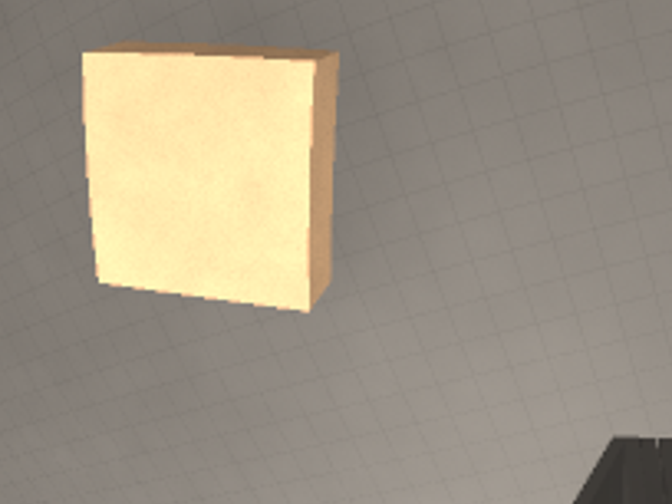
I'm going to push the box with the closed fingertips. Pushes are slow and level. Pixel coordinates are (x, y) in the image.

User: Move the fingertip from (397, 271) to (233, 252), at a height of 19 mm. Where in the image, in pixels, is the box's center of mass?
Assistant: (207, 170)

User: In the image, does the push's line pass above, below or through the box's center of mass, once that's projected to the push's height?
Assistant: Below it

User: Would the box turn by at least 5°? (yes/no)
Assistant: yes
